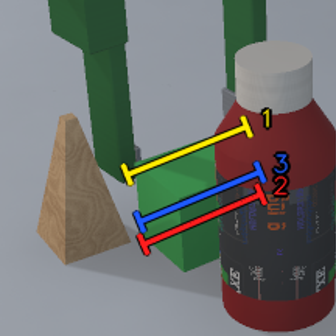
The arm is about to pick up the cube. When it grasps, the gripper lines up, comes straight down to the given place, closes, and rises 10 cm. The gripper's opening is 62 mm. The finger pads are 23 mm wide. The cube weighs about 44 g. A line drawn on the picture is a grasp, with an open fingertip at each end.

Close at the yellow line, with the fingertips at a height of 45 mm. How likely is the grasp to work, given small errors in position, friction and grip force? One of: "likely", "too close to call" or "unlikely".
unlikely
